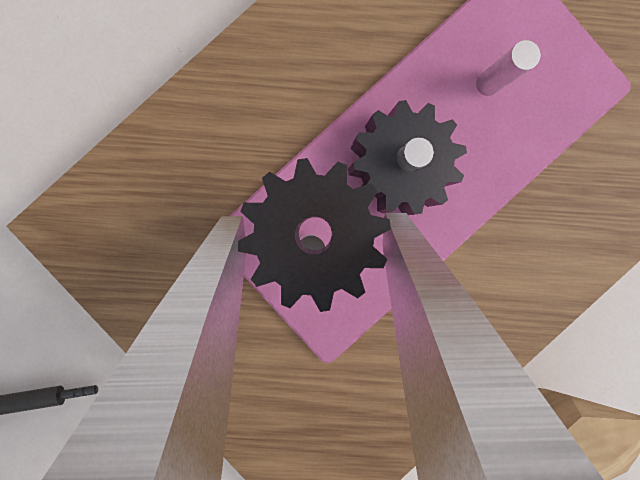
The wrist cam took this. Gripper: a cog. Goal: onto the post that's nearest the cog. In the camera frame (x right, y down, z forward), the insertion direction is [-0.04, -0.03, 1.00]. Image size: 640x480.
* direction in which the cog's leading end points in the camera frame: [0.01, -0.03, 1.00]
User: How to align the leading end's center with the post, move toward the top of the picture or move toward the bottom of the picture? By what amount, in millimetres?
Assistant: 4.7 mm down
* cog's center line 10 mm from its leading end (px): (314, 234)
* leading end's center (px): (315, 233)
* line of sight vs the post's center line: 3°
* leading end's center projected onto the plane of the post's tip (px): (314, 233)
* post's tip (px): (311, 250)
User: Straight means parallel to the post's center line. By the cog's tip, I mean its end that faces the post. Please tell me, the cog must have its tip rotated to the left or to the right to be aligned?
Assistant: To the left.
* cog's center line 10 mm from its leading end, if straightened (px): (316, 234)
